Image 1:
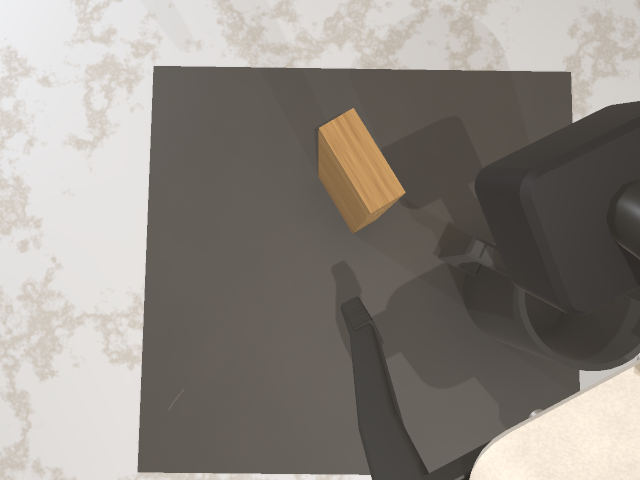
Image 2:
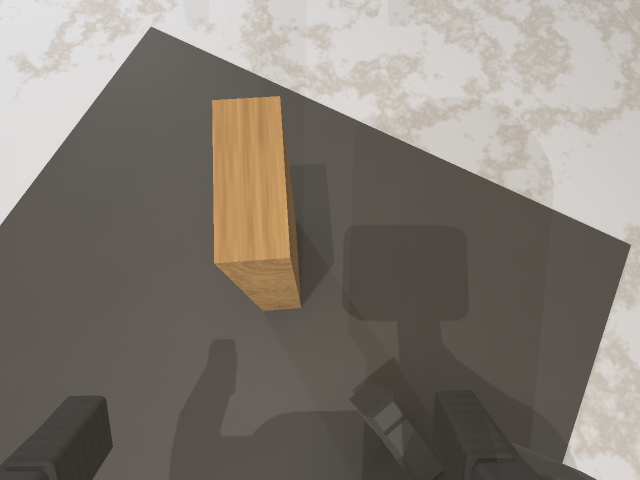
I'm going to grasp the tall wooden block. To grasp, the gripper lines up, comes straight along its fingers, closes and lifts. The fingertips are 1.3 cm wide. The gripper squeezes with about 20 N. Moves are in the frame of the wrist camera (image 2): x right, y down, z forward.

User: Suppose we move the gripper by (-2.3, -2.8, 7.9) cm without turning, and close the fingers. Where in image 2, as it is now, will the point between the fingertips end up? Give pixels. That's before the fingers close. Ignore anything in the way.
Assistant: (240, 277)

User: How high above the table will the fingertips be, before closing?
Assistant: 4.3 cm

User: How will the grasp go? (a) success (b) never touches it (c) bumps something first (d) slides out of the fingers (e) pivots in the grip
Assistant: a

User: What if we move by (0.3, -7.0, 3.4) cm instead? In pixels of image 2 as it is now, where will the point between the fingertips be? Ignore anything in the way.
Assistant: (292, 161)

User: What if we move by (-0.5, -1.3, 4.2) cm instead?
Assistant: (272, 331)

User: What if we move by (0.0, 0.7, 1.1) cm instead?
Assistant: (277, 429)

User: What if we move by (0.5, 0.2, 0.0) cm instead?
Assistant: (293, 427)

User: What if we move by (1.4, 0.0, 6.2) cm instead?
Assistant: (325, 352)
